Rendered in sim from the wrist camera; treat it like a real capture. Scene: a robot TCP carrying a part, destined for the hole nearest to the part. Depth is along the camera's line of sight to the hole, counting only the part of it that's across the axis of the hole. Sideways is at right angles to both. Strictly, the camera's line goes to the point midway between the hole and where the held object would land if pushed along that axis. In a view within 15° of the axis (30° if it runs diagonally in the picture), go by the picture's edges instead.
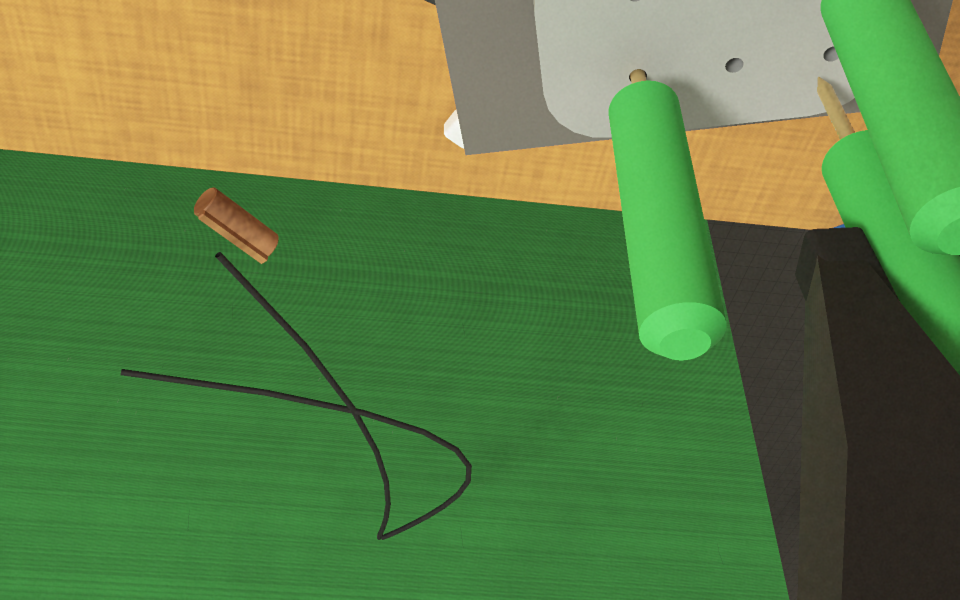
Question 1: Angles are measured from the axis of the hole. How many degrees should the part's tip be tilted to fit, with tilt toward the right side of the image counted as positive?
3°
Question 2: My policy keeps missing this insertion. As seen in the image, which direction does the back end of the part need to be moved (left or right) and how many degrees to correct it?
Left, 3 degrees
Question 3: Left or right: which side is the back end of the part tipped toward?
Right
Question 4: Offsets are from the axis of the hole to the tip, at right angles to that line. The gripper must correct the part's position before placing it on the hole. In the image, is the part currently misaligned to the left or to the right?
To the left
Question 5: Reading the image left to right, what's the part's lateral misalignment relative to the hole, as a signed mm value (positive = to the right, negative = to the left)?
-2.8 mm
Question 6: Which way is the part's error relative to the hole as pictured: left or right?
Left
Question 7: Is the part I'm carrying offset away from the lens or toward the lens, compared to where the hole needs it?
It's offset away from the lens.
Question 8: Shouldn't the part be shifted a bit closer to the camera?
Yes
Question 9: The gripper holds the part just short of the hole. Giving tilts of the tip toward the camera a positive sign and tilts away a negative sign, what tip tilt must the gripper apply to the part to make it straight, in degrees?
+4°
